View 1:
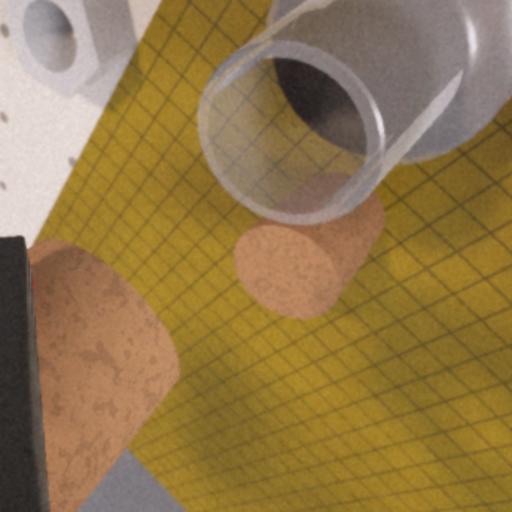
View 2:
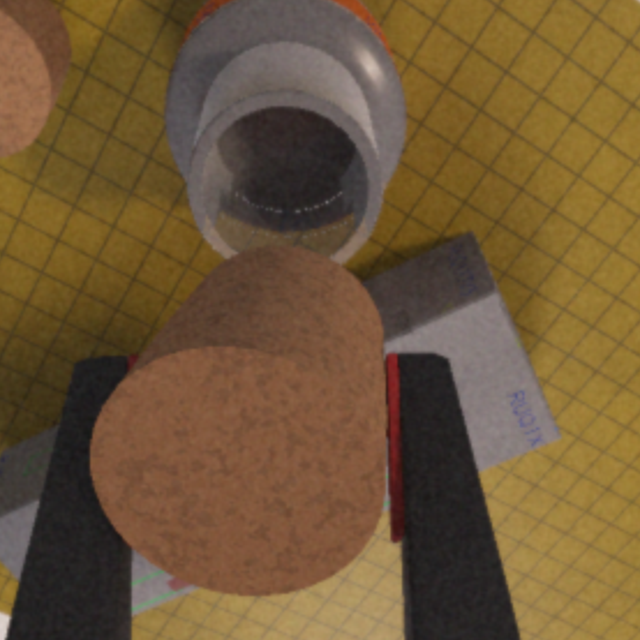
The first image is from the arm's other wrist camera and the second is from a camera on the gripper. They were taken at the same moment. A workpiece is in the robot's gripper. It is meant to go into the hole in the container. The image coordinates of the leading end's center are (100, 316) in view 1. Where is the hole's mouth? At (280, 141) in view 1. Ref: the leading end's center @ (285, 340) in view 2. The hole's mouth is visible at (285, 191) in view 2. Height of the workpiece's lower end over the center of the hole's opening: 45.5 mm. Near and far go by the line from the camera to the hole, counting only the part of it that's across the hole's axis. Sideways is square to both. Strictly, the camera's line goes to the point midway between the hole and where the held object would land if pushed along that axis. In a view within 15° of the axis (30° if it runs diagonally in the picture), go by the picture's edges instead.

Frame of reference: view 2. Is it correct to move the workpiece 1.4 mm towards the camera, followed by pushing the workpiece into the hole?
No. Tilt the workpiece's rear end 8° right and 3° away from the camera, pivoting on its leading end. Then make that move, and slide it straight in.
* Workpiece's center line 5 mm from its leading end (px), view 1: (71, 344)
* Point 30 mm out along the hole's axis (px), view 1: (166, 243)
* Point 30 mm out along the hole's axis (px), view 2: (284, 273)
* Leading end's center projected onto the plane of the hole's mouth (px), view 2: (286, 199)
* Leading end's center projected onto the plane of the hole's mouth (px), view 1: (289, 143)
